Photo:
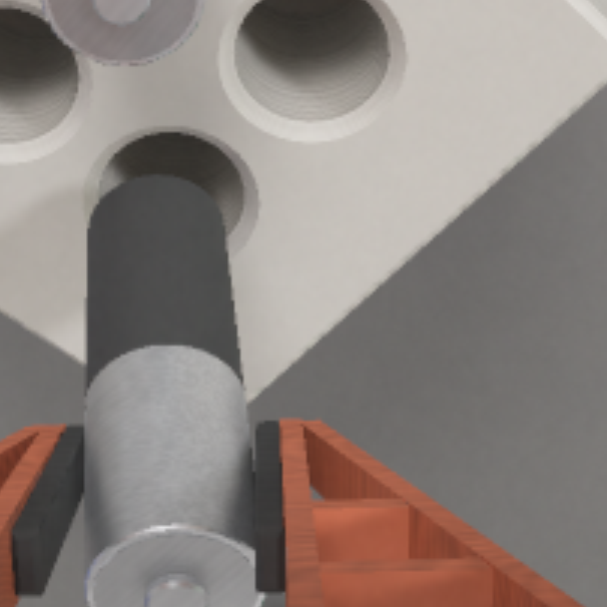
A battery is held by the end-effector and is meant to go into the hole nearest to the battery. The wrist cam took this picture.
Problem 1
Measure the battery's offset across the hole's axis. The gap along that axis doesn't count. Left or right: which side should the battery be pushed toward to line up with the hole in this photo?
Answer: right

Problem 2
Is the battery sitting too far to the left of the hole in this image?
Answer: Yes

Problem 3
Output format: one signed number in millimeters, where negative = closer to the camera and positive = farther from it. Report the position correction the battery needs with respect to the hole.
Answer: 0.7

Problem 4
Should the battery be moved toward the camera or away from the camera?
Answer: away from the camera

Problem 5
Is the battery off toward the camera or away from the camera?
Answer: toward the camera

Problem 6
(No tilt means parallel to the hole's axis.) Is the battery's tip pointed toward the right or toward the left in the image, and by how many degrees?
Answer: Toward the left, 5°

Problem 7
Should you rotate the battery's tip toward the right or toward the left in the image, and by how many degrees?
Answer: Toward the right, 5°
